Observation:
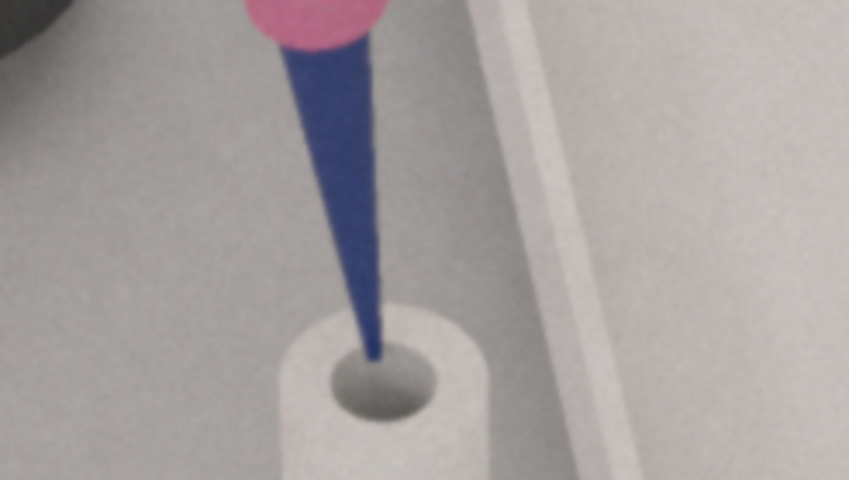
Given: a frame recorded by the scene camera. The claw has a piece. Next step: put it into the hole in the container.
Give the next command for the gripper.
Swing the piece's top 4° right and 5° away from the camera, pivoting on its leading end. Shift the piece 0.5 mm right and 2.1 mm toward the camera. Then slide it straight in.
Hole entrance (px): (383, 382)
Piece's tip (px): (374, 355)
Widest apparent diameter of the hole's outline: 107 px
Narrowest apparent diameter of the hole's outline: 80 px
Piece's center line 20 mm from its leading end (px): (344, 164)
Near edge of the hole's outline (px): (384, 422)
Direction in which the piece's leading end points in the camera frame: [0.05, 0.54, 0.84]
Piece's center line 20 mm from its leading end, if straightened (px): (368, 143)
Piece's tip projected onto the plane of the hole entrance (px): (374, 358)
